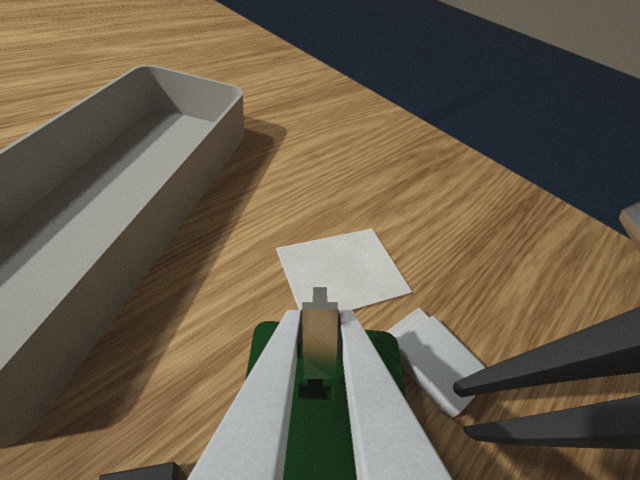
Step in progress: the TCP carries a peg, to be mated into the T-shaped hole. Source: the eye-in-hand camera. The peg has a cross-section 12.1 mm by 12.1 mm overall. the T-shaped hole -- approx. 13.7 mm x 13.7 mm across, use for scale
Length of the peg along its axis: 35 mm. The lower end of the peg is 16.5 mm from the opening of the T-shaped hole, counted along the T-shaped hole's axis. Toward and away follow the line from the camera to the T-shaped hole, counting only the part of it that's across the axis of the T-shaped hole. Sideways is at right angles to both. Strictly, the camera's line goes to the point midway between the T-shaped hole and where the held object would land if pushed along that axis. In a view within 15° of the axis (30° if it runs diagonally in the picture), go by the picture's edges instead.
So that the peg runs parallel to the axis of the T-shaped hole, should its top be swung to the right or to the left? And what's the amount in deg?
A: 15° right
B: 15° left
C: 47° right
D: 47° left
A
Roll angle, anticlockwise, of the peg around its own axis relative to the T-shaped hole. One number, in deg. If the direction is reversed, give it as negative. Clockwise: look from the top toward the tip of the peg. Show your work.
Across its tip, its midline runs from (304, 366) to (335, 366)
Matched to the T-shaped hole, that would run from (304, 366) to (335, 366)
So it's rolled about 0°
Answer: 0
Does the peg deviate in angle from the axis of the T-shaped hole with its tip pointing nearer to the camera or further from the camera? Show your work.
Tip at (320, 366)
30 mm back along its center line: (320, 307)
If it were straight, that would be at (333, 333)
The difference has a component of 20.8 px further from the camera
At about 2.62 px/mm, that's 20.8 / 2.62 = 7.9 mm
Its top leans asin(7.9 / 30) = 15° that way, so its tip points nearer to the camera
Answer: nearer
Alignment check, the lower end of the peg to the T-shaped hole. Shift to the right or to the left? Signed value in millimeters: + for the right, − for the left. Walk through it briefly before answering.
Tip at (320, 366), T-shaped hole at (316, 381)
Gap along the axis ≈ 16.5 mm
Pushed straight in, it lands at (314, 379)
Its miss has a component of 2.0 px to the left
Scale that way ≈ 2.32 px/mm
Offset = 2.0 / 2.32 = 0.9 mm
Answer: +0.9
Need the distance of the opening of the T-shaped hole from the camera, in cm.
15.6 cm
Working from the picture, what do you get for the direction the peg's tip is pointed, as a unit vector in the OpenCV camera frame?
[0.00, 0.87, 0.48]
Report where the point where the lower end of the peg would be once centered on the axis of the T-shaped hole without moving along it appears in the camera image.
(321, 367)
